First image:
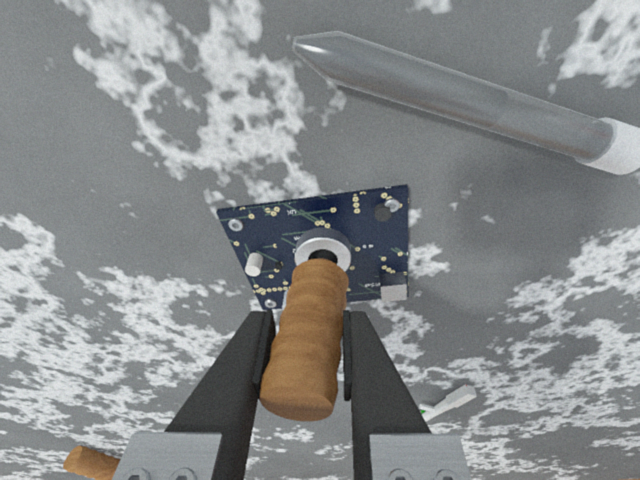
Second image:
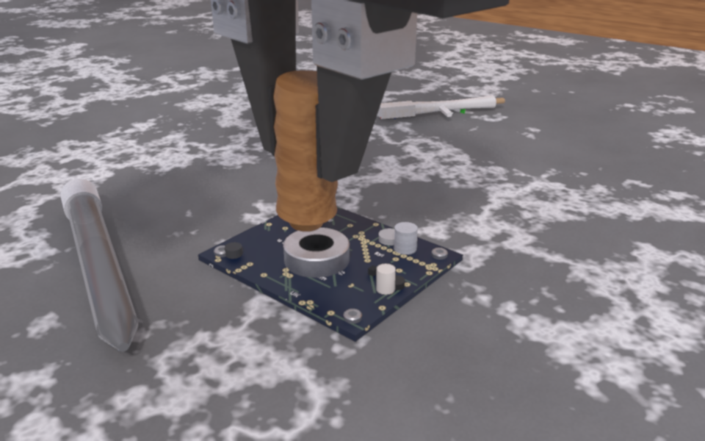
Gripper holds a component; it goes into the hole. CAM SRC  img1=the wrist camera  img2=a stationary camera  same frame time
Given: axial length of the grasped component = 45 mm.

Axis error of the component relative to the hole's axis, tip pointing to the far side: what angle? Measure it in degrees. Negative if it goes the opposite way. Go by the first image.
1
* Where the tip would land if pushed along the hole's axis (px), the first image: [323, 253]
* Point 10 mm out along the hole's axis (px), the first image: [322, 280]
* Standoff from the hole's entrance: 8.2 mm
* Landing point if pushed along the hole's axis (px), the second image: [306, 246]
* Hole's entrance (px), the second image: [316, 242]
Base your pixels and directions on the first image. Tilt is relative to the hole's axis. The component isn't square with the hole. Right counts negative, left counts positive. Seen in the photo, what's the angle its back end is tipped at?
6°
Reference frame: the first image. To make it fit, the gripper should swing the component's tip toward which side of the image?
Left
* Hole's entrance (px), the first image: [322, 260]
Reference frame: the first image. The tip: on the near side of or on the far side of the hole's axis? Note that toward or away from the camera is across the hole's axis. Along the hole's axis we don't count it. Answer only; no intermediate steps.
Near side
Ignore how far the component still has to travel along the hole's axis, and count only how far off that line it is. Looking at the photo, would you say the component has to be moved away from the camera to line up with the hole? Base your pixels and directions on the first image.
Yes
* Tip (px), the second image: [306, 222]
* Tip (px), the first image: [322, 269]
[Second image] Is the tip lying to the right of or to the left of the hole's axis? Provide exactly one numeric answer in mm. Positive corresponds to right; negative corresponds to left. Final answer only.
-3.0
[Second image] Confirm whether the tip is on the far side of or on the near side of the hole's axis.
Near side
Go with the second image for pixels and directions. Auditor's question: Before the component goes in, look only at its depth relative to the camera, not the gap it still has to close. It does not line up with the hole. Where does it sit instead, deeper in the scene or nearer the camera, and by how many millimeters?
Nearer the camera, 2.1 mm
